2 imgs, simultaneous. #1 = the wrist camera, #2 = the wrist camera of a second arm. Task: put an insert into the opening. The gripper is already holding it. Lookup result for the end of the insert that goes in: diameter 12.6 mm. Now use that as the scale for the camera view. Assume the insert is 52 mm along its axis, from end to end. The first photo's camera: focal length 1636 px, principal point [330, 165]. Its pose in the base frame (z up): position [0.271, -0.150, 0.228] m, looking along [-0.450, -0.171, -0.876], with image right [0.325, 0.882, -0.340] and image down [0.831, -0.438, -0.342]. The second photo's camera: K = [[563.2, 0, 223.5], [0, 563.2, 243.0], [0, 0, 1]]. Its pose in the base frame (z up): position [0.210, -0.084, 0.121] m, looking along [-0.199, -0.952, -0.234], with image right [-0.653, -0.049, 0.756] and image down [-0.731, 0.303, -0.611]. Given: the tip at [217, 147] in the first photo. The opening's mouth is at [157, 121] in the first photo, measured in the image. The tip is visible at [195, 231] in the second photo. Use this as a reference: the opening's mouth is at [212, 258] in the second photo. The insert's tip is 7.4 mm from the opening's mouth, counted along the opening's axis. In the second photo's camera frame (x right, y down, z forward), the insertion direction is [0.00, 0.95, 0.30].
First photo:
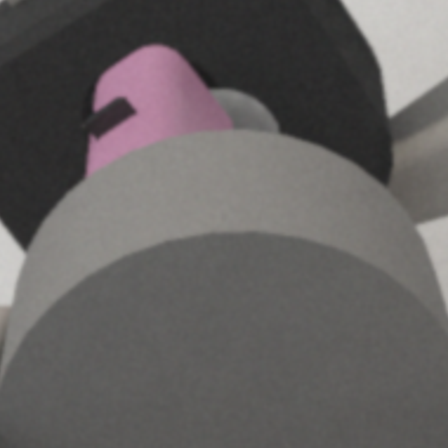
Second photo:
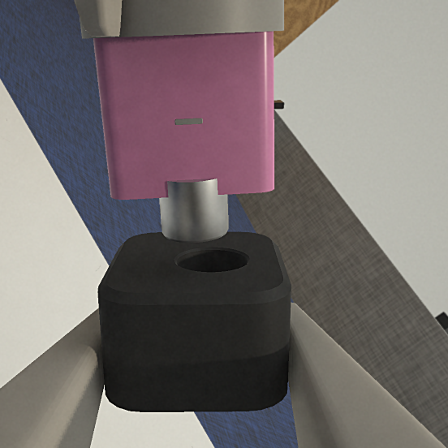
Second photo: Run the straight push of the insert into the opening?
No. Swing the insert's back end 2° right and 3° away from the camera, pivoting on its tip. Shift the insert 3.2 mm right and 5.5 mm away from the camera. Then push it straight in.
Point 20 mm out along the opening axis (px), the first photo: [141, 206]
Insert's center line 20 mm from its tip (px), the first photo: [223, 239]
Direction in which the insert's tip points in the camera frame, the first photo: [-0.09, -0.41, 0.91]
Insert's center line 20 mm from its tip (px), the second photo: [189, 124]
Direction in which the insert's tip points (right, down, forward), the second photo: [0.04, 0.94, 0.35]
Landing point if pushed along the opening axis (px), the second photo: [196, 268]
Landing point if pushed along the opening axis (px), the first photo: [220, 118]
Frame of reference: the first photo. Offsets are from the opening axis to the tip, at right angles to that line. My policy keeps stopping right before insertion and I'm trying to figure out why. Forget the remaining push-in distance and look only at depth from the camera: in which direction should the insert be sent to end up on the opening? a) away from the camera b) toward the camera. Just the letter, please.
a
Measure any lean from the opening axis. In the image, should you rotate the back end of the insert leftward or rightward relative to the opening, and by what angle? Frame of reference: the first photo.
Leftward, 4°
